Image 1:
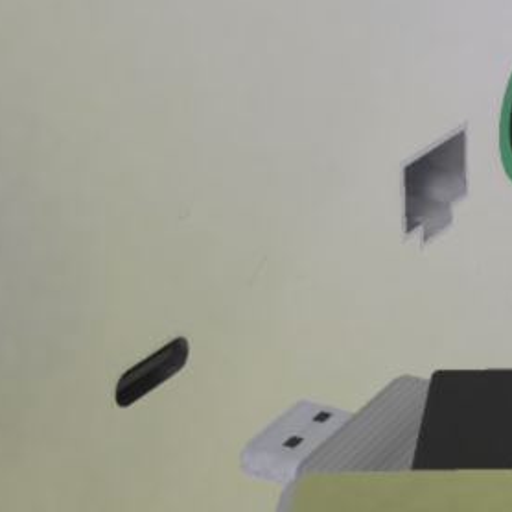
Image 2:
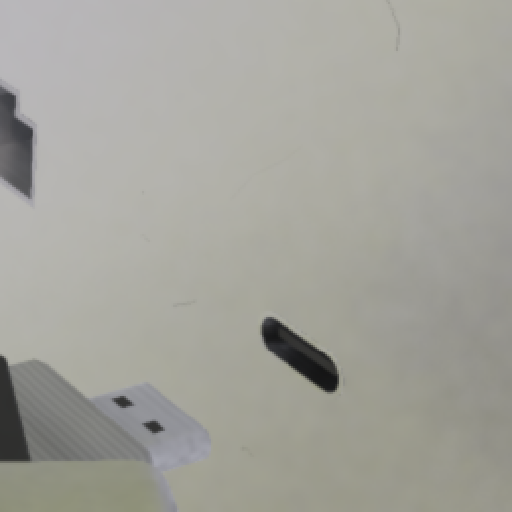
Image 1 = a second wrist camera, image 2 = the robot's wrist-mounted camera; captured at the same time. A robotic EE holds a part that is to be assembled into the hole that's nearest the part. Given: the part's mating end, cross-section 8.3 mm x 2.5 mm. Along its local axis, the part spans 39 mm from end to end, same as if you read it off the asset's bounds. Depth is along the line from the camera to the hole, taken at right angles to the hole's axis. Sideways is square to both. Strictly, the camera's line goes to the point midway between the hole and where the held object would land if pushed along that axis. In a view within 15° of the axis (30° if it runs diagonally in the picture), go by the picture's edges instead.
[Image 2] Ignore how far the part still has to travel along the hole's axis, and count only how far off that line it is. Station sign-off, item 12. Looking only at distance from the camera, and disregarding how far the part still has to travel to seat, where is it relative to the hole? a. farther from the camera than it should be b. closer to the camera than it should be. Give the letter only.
b
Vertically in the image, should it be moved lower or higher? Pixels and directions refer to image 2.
Higher
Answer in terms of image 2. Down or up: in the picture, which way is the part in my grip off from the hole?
down
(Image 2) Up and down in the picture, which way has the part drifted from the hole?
Down
